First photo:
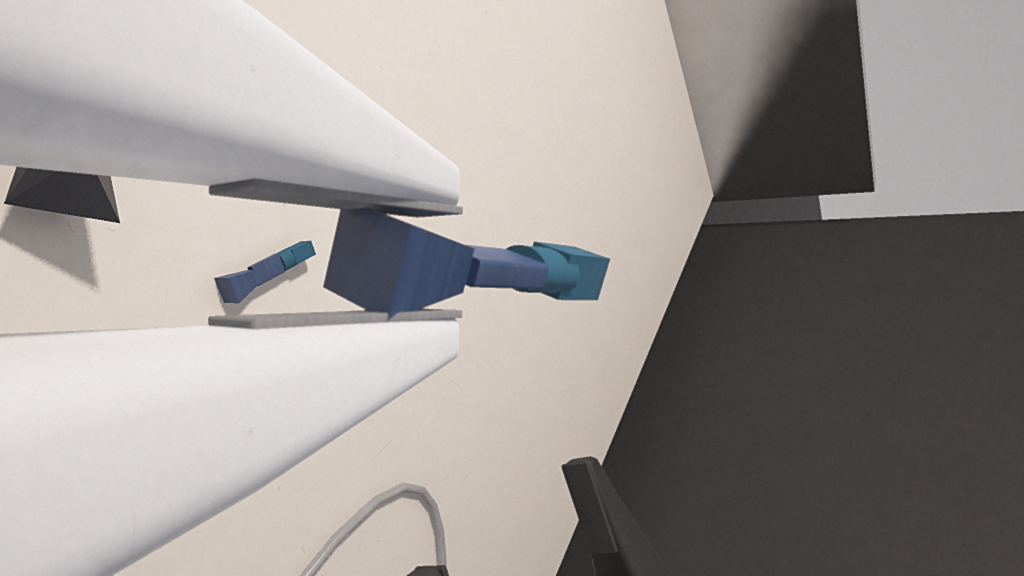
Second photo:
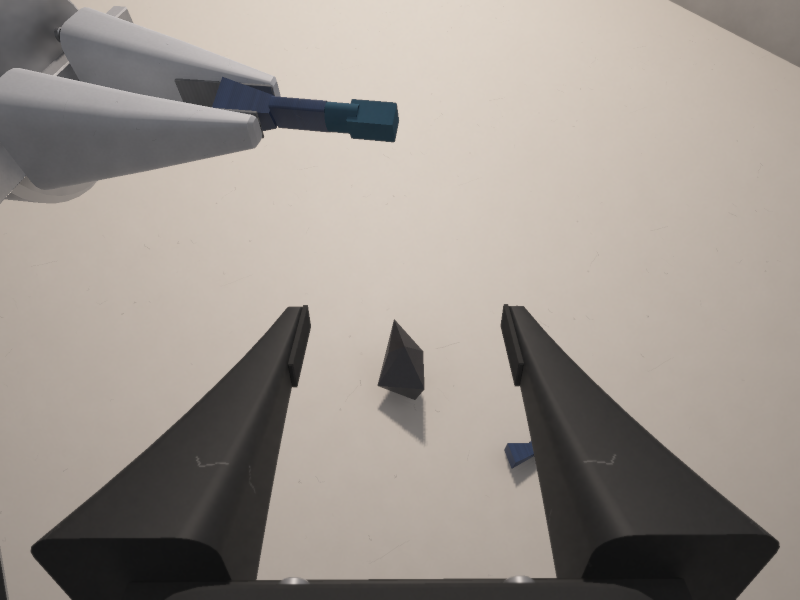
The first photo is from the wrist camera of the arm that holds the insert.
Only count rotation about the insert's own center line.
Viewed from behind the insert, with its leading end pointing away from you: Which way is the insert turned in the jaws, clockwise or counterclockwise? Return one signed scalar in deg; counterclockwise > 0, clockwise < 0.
-17.7
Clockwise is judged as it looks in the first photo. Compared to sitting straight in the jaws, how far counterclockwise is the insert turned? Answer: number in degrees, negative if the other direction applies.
-17.7
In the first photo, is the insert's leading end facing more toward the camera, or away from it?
away
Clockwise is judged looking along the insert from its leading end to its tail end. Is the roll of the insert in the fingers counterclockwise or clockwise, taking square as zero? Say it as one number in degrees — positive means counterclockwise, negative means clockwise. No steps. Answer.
17.7
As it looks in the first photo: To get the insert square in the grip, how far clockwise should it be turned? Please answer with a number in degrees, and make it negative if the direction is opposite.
-17.7
